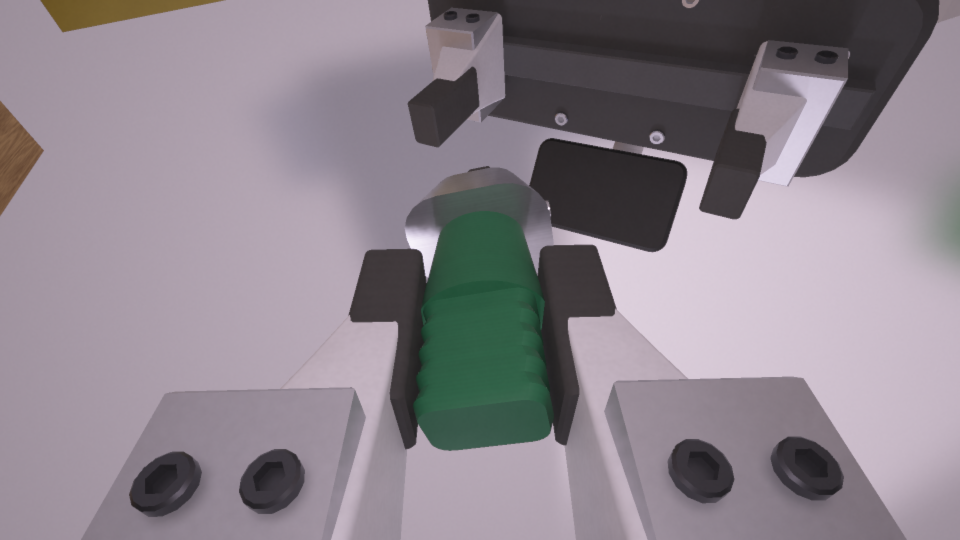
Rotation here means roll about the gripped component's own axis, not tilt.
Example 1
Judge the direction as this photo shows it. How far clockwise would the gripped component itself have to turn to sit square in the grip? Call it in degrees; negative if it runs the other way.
11
